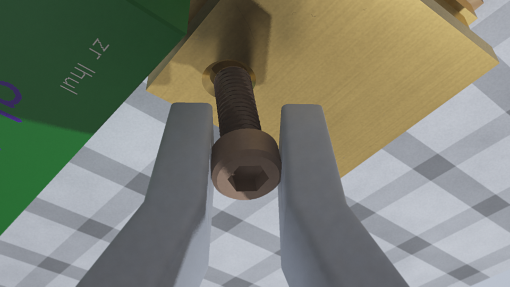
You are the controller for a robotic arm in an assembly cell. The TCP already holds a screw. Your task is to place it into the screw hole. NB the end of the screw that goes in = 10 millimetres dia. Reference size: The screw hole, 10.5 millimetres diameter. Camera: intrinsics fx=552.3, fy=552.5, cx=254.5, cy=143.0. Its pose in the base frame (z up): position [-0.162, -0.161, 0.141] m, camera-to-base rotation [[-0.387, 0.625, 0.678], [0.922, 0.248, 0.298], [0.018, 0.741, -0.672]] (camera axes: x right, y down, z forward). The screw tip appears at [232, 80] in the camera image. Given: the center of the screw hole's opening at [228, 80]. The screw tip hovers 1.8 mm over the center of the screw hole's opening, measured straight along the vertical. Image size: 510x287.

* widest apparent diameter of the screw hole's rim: 39 px
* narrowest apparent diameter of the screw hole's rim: 30 px
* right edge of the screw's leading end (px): [250, 80]
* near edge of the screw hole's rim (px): [229, 65]
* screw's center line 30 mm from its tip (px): [245, 160]
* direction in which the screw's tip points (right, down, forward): [-0.13, -0.67, 0.73]
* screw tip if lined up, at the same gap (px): [228, 85]
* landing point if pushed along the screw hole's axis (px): [232, 76]
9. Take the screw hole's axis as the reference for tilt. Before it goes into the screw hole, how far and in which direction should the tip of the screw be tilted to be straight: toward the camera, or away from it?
6° toward the camera
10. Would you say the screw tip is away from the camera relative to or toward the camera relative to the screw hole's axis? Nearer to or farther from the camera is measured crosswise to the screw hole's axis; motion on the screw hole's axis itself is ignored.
toward
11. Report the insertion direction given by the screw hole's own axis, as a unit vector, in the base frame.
[0.00, 0.00, -1.00]
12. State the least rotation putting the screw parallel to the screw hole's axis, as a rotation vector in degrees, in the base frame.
[4, 7, 0]
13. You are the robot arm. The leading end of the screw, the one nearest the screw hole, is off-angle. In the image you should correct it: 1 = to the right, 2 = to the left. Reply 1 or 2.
1
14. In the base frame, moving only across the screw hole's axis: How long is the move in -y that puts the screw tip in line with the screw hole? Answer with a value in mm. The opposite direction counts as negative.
0
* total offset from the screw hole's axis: 2 mm
